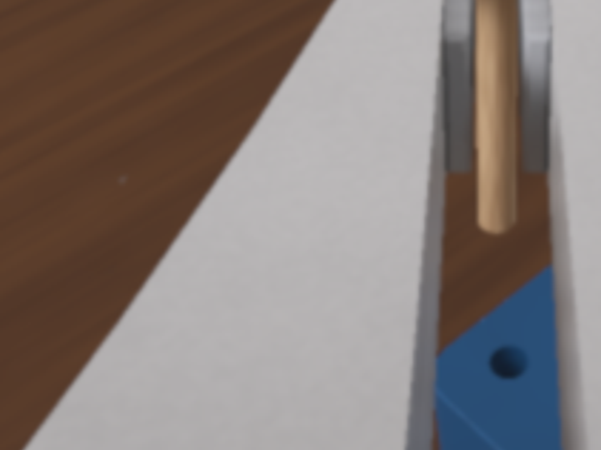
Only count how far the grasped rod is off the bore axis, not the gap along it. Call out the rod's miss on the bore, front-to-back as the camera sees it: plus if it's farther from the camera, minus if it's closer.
-2.0 mm

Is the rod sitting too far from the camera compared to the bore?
No

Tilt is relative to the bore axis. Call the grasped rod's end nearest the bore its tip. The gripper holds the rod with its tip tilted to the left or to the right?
The tip is tilted to the left.

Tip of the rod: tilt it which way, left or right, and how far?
3° to the right
